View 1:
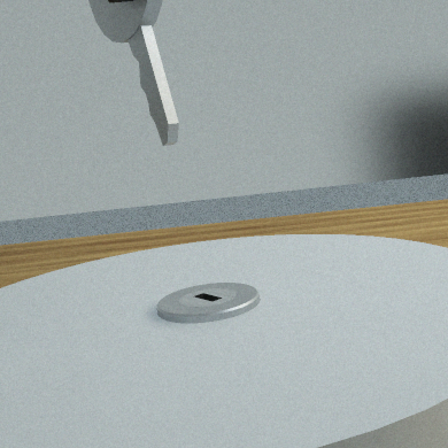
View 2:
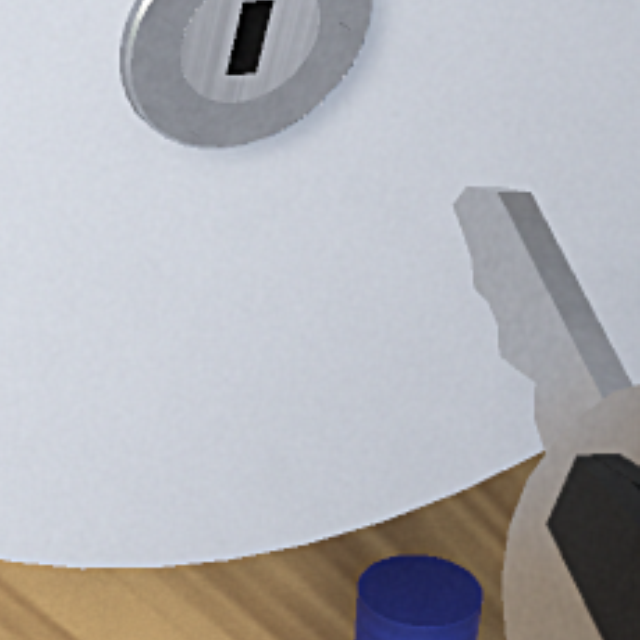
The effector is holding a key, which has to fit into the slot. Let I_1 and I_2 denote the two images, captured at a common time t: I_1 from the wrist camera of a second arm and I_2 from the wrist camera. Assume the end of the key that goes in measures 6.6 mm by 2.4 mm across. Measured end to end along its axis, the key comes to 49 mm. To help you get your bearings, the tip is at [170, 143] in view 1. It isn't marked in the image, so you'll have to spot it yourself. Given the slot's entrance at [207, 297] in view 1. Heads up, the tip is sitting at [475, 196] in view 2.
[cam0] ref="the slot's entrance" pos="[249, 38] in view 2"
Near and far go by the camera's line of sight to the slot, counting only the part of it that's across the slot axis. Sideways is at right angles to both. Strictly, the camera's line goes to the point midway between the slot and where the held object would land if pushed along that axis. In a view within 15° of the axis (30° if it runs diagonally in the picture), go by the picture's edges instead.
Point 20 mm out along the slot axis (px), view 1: [194, 206]
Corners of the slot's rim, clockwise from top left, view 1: [192, 296], [203, 293], [222, 298], [212, 301]
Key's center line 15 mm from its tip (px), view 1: [149, 70]
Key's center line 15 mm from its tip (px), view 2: [550, 348]
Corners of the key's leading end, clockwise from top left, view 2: [466, 186], [498, 186], [484, 205], [452, 205]
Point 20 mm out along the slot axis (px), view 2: [353, 119]
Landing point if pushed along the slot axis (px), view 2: [279, 46]
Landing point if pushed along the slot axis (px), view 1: [193, 300]

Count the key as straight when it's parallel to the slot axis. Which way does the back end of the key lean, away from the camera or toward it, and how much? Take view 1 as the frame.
Away from the camera, 18 degrees.

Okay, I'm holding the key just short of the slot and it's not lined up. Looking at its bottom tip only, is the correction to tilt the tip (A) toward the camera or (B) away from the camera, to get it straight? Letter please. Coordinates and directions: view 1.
B

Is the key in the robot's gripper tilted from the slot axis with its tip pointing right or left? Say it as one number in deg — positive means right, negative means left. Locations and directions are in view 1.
7

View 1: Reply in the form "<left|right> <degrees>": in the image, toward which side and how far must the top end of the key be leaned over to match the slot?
right 7

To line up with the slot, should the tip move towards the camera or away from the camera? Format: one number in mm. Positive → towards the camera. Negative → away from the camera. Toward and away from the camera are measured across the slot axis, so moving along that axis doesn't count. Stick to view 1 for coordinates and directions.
-0.9

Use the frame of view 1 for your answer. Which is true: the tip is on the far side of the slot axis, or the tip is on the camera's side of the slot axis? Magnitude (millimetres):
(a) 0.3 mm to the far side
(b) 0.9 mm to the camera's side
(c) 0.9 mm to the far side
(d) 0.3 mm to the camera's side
b

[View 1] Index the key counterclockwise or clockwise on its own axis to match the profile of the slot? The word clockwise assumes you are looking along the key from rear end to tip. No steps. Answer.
Counterclockwise
